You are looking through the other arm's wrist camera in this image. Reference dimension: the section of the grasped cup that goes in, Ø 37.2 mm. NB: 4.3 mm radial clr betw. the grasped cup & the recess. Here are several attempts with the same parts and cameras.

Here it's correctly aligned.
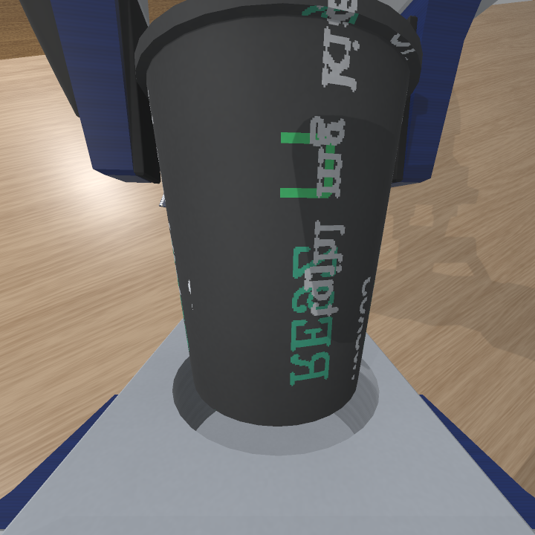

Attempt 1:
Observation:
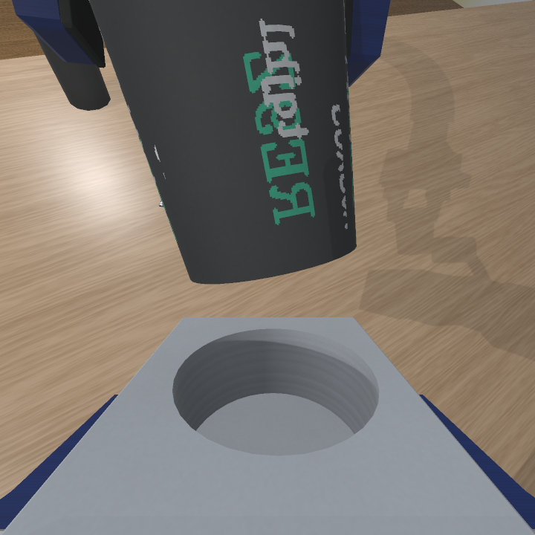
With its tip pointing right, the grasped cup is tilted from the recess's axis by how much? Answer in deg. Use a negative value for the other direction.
+11.5
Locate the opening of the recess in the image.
[274, 369]
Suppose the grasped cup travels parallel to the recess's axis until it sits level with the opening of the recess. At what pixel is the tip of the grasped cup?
[271, 362]

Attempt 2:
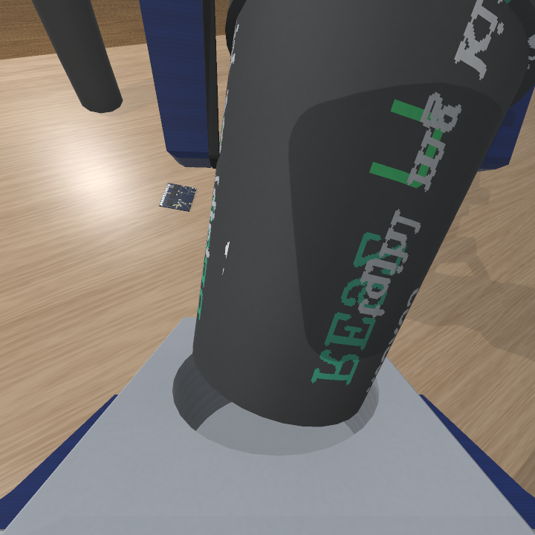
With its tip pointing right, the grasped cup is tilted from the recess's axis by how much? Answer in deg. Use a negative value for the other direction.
-14.8
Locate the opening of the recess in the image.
[274, 369]
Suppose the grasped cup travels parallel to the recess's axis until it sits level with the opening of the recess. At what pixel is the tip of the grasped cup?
[278, 378]

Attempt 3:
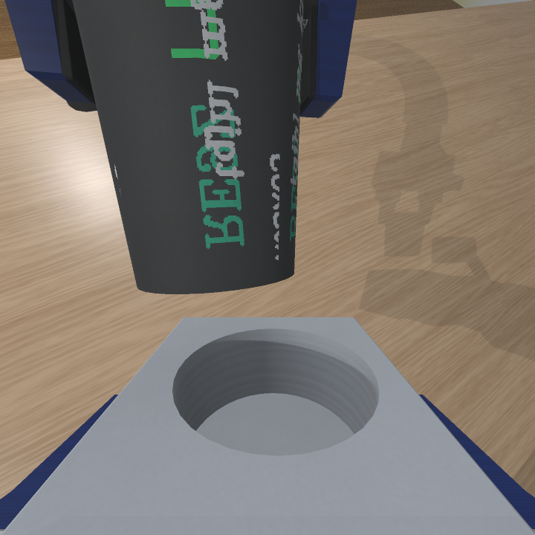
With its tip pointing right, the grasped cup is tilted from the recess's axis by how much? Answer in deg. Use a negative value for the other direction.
+3.2
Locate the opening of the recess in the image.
[274, 369]
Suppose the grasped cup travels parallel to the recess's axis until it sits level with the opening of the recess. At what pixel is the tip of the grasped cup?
[222, 353]

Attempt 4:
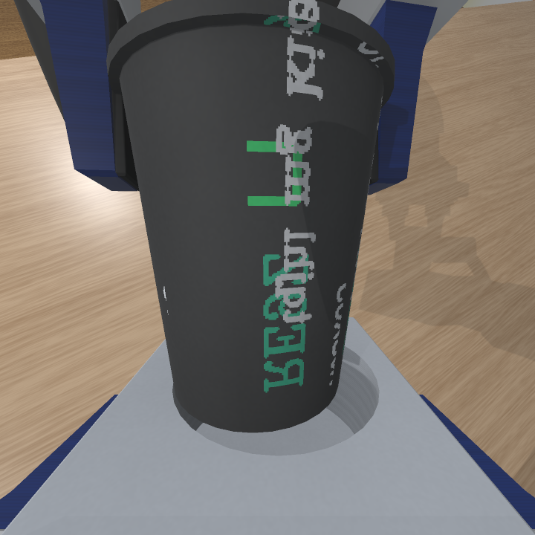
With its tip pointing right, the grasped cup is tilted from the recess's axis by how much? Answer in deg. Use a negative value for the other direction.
0.0
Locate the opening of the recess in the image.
[274, 369]
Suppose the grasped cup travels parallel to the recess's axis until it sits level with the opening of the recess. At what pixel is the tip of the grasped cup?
[257, 369]

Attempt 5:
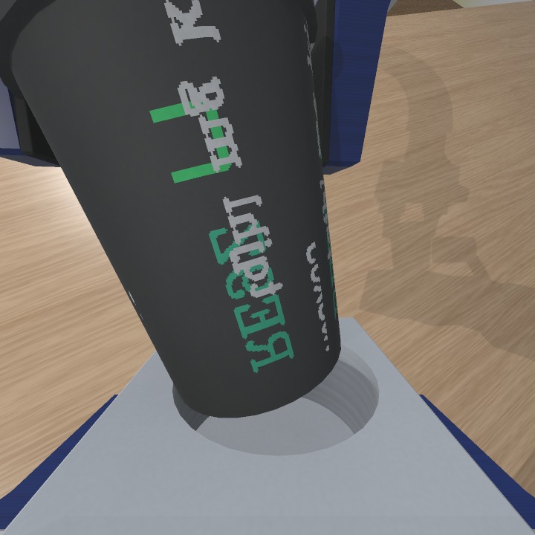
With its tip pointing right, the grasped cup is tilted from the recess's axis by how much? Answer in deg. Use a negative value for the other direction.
+14.1
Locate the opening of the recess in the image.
[274, 369]
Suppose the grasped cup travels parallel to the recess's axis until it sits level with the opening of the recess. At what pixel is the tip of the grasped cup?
[259, 371]

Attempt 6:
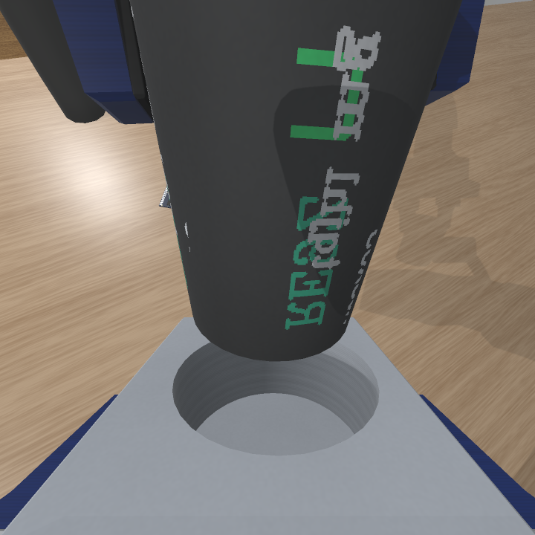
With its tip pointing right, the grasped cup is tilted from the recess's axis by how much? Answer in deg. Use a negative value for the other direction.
-3.4
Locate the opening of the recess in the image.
[274, 369]
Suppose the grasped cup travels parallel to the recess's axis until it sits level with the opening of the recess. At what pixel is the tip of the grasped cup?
[270, 357]

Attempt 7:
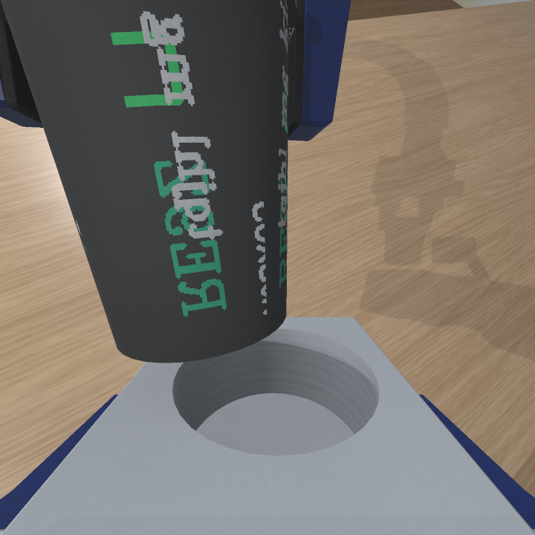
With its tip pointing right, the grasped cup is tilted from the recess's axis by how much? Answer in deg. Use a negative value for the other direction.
+5.1
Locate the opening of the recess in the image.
[274, 369]
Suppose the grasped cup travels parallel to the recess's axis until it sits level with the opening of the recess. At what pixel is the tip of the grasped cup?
[209, 366]
